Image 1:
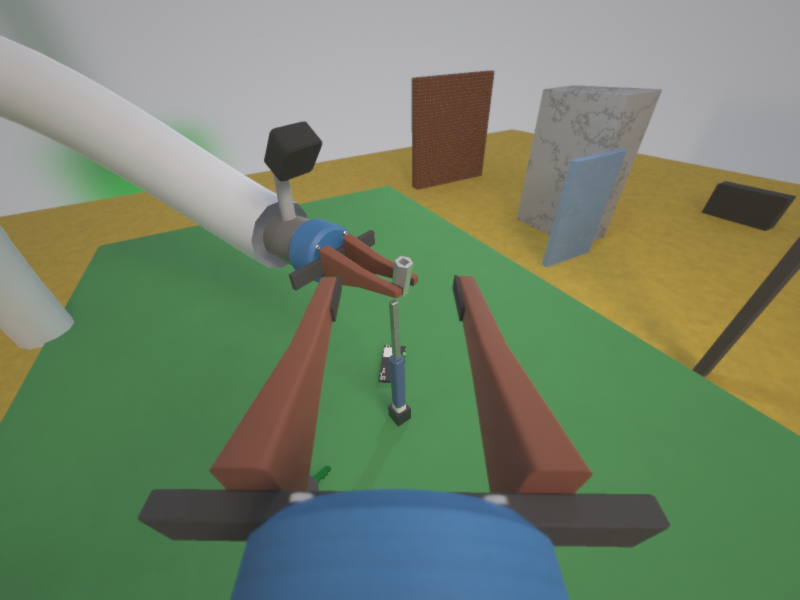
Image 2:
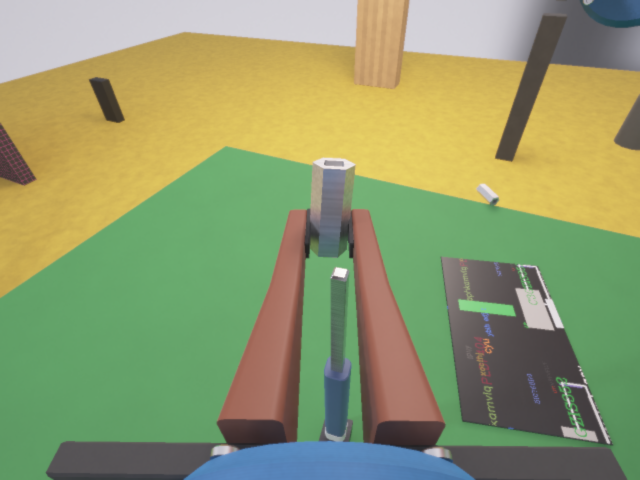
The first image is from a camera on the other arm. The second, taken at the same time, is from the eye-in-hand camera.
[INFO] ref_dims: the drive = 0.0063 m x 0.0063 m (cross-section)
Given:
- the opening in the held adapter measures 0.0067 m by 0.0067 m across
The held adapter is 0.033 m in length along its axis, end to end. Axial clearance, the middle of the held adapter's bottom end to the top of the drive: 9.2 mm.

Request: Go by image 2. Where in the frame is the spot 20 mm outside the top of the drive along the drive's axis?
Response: (341, 233)
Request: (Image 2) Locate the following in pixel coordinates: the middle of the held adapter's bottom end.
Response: (327, 249)
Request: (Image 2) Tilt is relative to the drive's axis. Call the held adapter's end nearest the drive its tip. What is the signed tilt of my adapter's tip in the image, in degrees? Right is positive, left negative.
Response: -3.9°
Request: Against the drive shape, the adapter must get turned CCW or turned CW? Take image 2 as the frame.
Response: CW
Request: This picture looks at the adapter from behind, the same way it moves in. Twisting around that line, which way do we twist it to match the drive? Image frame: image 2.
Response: Clockwise.
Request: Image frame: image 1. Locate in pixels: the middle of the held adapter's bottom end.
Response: (399, 291)
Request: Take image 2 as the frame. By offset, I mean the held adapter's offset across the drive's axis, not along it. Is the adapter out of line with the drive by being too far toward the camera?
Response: No
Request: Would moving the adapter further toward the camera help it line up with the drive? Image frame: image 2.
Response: Yes
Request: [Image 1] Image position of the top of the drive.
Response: (393, 301)
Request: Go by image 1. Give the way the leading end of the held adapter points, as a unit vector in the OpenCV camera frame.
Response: [-0.07, 0.65, 0.76]
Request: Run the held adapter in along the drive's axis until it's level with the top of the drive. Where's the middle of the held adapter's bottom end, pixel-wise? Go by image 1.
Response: (400, 299)
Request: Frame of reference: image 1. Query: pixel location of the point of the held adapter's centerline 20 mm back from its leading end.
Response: (402, 274)
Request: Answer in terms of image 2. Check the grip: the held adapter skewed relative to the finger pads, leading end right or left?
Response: left
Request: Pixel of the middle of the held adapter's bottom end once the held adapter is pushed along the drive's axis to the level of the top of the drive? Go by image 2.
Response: (327, 266)
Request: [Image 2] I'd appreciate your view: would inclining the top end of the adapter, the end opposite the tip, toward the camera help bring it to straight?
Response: Yes
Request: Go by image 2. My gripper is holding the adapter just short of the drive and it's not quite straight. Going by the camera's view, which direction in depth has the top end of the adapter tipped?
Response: Away from the camera
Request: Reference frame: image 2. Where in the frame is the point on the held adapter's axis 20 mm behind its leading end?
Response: (331, 200)
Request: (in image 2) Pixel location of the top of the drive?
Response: (340, 272)
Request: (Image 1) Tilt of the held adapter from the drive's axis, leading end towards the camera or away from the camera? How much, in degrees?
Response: 11.4 degrees away
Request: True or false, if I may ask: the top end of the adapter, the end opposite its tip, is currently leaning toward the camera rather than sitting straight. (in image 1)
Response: True
